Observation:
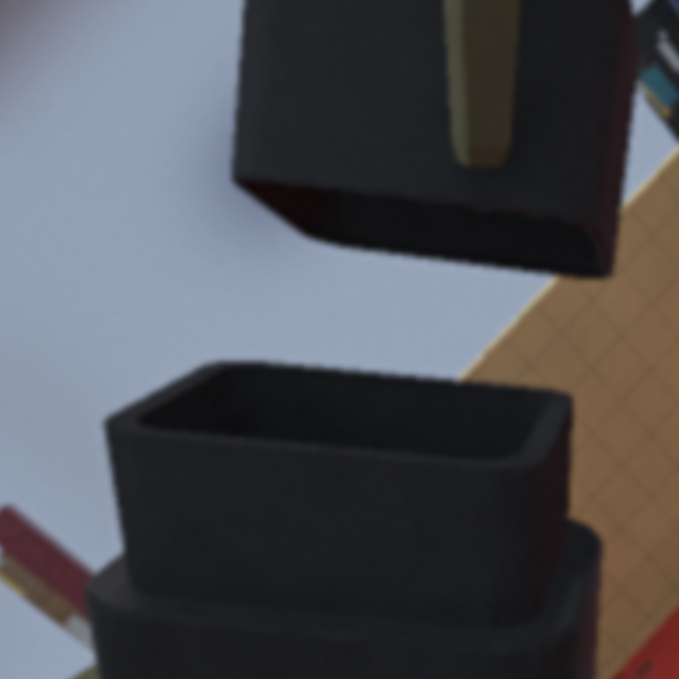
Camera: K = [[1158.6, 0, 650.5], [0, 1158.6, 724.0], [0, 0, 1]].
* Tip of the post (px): (358, 407)
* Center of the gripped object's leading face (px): (436, 234)
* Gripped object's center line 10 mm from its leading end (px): (445, 146)
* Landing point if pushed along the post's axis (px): (438, 323)
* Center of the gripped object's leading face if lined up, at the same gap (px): (353, 291)
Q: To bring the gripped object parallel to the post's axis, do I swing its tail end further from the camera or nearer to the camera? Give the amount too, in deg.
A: 19° nearer
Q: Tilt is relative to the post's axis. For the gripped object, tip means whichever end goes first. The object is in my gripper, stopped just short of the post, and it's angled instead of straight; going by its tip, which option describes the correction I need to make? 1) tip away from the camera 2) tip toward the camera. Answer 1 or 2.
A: 1
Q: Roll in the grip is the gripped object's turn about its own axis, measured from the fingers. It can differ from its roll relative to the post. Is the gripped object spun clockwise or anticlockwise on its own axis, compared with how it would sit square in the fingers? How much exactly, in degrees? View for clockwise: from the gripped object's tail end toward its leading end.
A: 28° clockwise
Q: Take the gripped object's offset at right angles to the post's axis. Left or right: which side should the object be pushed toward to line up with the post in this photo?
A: left
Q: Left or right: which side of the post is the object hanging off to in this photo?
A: right
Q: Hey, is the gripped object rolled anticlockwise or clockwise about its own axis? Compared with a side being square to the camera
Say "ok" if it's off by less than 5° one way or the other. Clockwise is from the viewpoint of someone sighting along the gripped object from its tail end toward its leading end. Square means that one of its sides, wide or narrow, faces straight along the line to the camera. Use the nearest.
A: Clockwise
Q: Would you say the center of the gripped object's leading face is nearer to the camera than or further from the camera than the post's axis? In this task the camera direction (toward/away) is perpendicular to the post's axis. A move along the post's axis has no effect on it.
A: Further
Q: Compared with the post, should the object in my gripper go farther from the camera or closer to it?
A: It should go closer to the camera.
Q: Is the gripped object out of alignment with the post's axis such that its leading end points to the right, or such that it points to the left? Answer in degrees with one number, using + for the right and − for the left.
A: -7
